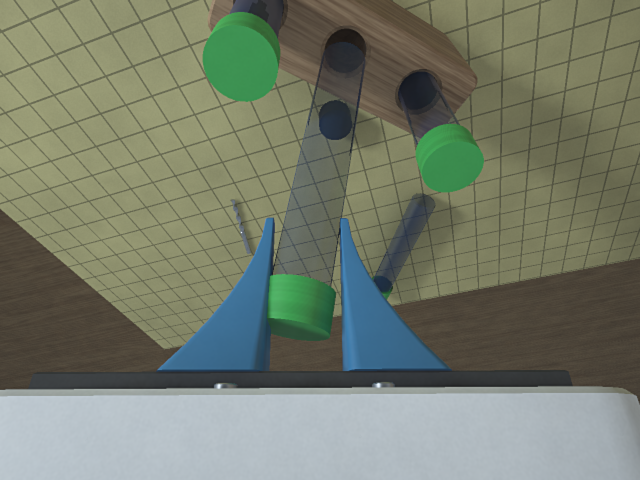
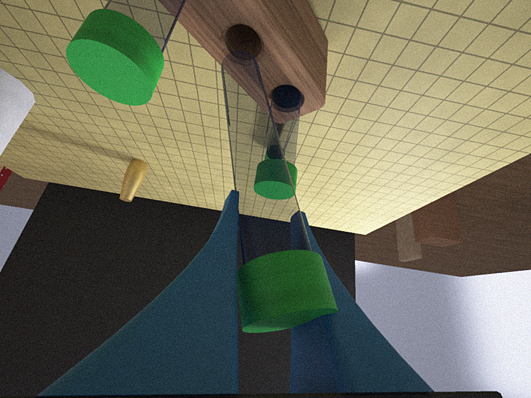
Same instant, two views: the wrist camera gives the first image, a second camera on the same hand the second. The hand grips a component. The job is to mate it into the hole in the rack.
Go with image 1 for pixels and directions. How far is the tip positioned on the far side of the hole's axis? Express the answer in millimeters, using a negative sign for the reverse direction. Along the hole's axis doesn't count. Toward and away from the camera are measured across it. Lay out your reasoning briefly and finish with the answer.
Image 1: tip at (343, 60), hole at (345, 52)
Image 2: tip at (239, 69), hole at (242, 45)
Let g be the gap along the axis, d the offset away from image 1's camera, and s the offset to the right in image 1
s ≈ -1.3 mm
In image 1 it looks 2.7 mm out along the axis: 0.33 g + 0.94 d + 0.01 s = 2.7
In image 2 it looks 10.0 mm out along the axis: 0.6 g - 0.8 d + 0.08 s = 10.0
Solving: g = 14.1 mm, d = -2.1 mm
Final answer: -2.1
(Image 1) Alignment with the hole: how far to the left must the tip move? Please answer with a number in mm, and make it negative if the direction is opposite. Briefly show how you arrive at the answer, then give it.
Tip at (343, 60), hole at (345, 52)
Gap along the axis ≈ 14.0 mm
Pushed straight in, it lands at (342, 48)
Its miss has a component of 2.9 px to the left
Scale that way ≈ 2.22 px/mm
Offset = 2.9 / 2.22 = 1.3 mm
Final answer: -1.3
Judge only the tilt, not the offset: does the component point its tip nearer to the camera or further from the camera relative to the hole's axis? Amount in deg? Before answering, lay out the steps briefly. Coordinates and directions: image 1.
Tip at (343, 60)
50 mm back along its center line: (326, 151)
If it were straight, that would be at (352, 116)
The difference has a component of 33.6 px further from the camera
At about 2.54 px/mm, that's 33.6 / 2.54 = 13.2 mm
Its rear end leans asin(13.2 / 50) = 15° that way, so its tip points nearer to the camera
Final answer: nearer, 15 degrees
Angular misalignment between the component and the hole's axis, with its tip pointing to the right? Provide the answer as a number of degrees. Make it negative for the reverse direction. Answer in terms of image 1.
13
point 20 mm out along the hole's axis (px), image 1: (348, 70)
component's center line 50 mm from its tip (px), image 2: (252, 133)
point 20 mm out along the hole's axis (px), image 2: (235, 73)
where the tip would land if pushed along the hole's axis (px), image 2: (244, 50)
